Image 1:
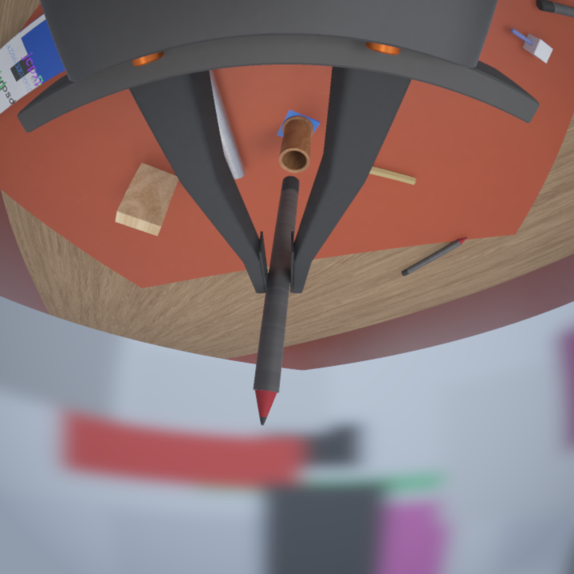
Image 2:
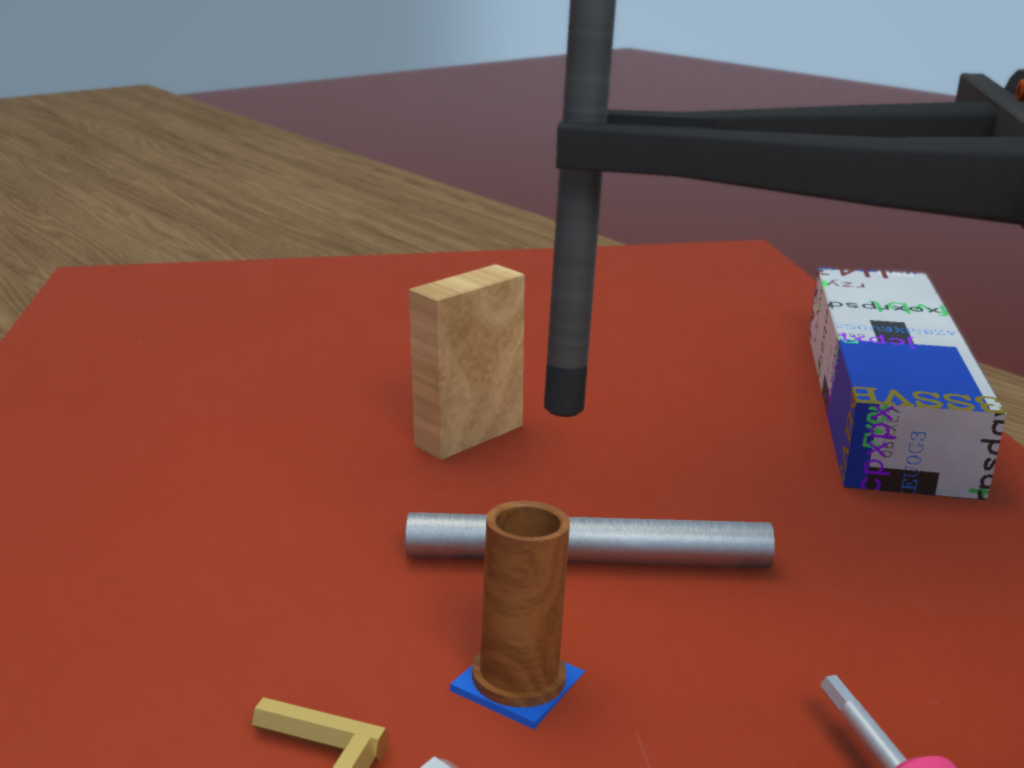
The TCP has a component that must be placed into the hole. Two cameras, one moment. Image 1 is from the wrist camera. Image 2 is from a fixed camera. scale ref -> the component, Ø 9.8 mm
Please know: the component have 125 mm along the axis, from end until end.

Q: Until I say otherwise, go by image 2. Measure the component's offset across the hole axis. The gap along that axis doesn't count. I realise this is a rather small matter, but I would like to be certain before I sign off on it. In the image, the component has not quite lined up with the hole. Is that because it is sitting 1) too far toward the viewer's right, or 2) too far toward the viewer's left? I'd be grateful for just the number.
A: 1
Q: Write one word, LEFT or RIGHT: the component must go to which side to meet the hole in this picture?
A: LEFT
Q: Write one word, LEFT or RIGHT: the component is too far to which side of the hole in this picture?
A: RIGHT
